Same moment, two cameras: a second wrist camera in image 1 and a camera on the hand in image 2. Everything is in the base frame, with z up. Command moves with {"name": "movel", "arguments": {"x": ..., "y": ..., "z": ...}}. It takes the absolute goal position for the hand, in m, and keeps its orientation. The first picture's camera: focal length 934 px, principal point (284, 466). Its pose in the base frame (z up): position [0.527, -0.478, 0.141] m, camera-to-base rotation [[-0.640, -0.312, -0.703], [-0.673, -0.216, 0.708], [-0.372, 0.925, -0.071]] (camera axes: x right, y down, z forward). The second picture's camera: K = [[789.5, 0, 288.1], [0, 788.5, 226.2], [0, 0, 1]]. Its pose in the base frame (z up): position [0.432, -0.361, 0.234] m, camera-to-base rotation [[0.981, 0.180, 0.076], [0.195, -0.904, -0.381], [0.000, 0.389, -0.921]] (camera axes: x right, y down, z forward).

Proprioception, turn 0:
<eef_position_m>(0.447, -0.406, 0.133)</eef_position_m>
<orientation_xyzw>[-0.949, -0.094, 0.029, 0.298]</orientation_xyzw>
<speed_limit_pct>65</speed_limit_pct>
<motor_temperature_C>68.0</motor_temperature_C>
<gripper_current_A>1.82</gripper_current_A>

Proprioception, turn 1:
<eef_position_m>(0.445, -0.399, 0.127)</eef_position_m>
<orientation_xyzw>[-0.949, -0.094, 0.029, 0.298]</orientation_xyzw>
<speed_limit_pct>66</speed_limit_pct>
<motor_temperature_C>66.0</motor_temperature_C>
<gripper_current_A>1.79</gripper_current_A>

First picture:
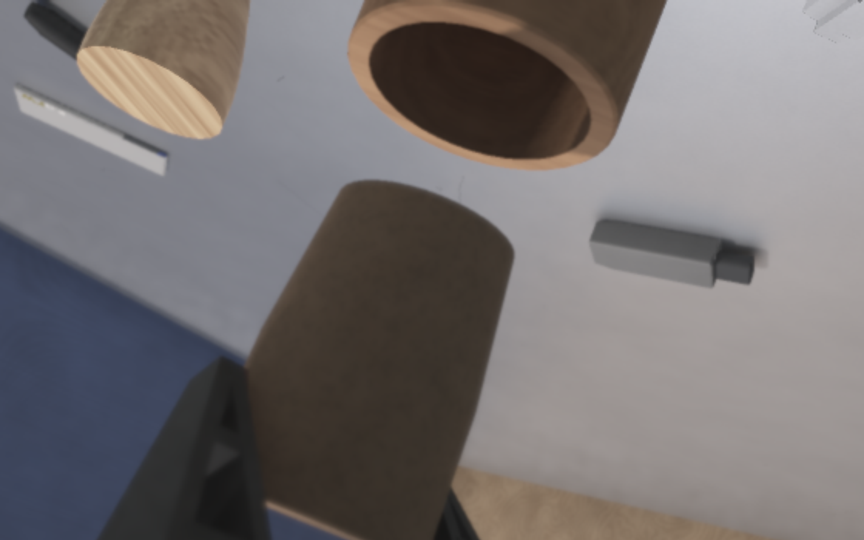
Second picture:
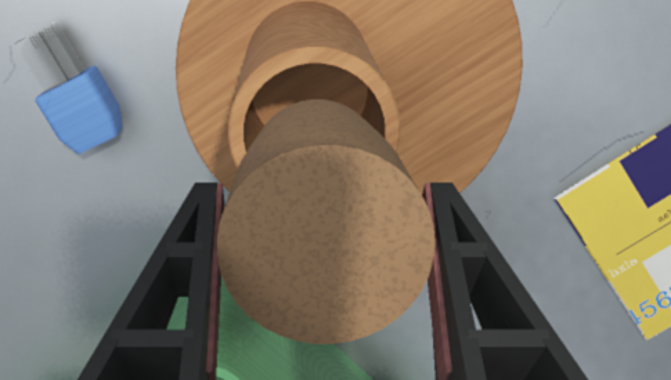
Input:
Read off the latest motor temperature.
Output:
66.0 C
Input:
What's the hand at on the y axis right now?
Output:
-0.399 m
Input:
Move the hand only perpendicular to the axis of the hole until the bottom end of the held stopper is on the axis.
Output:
{"name": "movel", "arguments": {"x": 0.445, "y": -0.399, "z": 0.127}}
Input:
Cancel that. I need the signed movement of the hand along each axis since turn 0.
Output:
(-0.002, 0.007, -0.006)
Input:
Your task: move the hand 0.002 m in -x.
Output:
{"name": "movel", "arguments": {"x": 0.443, "y": -0.399, "z": 0.127}}
